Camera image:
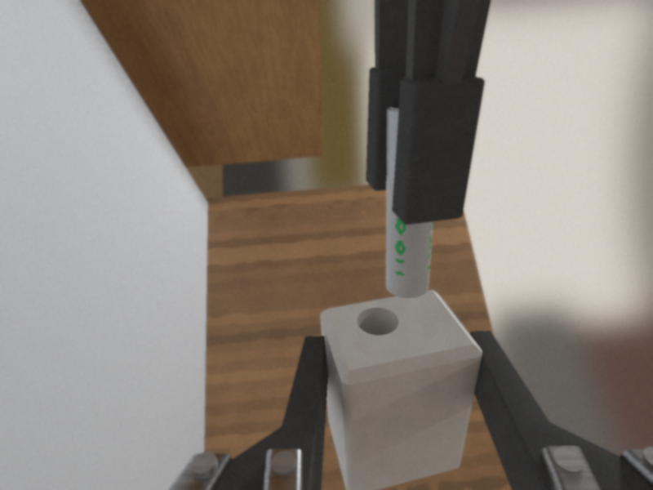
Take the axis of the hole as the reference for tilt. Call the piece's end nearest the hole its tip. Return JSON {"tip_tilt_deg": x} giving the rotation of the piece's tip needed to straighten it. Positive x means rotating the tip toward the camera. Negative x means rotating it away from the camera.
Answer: {"tip_tilt_deg": -2}

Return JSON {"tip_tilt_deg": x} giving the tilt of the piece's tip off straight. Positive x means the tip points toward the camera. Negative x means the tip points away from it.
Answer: {"tip_tilt_deg": 2}

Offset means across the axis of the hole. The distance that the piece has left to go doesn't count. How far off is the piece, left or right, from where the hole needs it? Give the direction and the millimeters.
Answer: 7.3 mm right

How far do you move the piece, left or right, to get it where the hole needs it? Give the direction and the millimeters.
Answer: 7.3 mm left
